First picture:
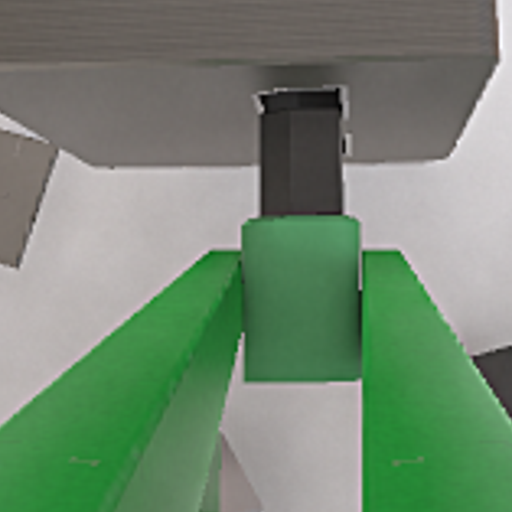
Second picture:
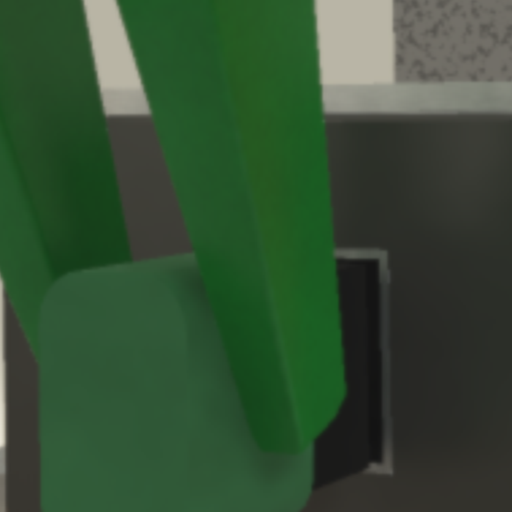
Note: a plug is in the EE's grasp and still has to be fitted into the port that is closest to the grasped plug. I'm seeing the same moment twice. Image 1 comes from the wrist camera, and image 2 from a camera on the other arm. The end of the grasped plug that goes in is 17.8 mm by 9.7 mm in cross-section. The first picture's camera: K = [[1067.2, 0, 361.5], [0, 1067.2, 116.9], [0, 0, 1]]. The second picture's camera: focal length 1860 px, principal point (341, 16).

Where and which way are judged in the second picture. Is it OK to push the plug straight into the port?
Yes. It's lined up and straight, so push it straight in.
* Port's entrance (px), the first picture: (302, 105)
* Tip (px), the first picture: (302, 121)
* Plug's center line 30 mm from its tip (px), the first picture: (305, 366)
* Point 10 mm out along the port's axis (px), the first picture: (303, 183)
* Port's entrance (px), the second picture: (333, 358)
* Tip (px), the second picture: (321, 362)
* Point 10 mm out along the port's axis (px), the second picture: (275, 374)
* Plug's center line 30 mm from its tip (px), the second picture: (122, 418)
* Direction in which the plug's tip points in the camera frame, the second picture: [0.49, 0.02, 0.87]
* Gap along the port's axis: 2.1 mm
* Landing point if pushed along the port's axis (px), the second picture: (333, 359)
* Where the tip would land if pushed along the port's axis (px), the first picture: (302, 105)
